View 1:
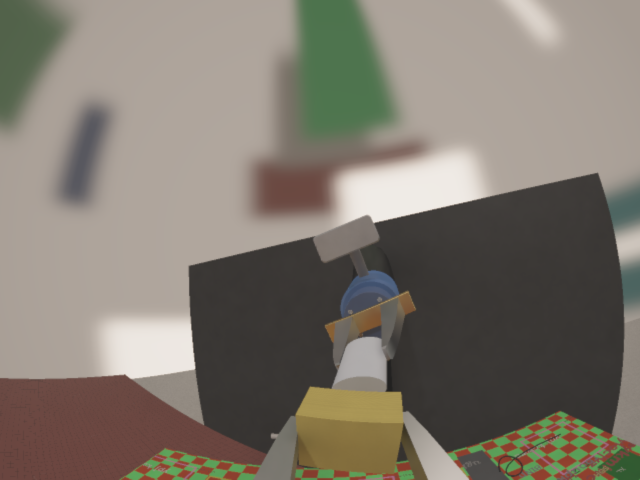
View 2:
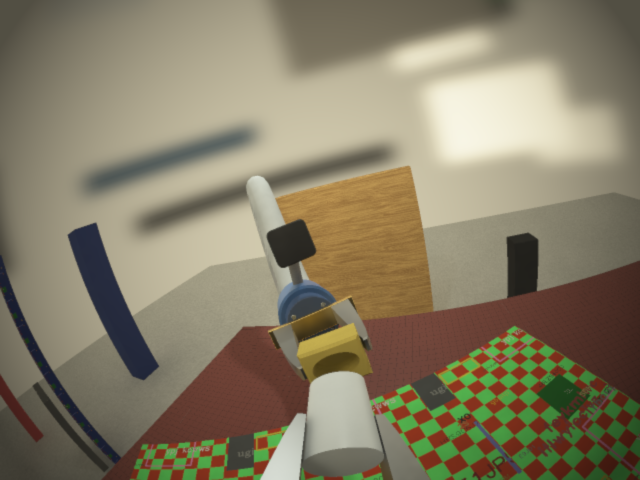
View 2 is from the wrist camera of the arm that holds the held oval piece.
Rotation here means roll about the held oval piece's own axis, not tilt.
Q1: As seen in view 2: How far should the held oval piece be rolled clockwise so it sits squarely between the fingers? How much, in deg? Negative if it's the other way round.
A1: 12.6
